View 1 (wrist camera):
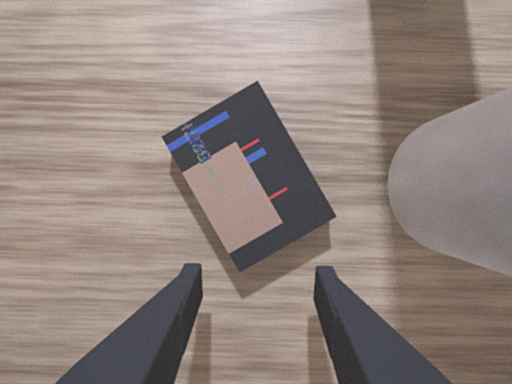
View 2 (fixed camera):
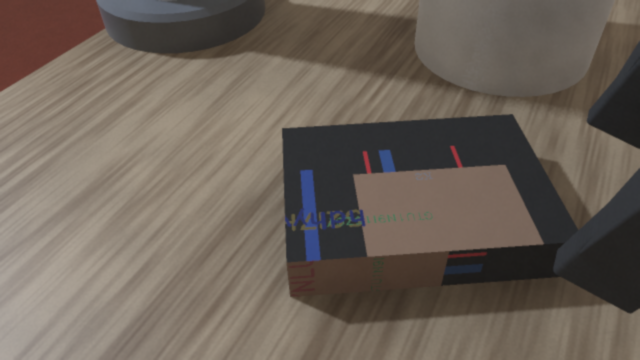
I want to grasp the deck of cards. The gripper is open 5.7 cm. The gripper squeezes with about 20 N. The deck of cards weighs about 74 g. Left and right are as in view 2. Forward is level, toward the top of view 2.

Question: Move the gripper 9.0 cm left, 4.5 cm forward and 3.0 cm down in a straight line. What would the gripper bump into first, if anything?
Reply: The deck of cards
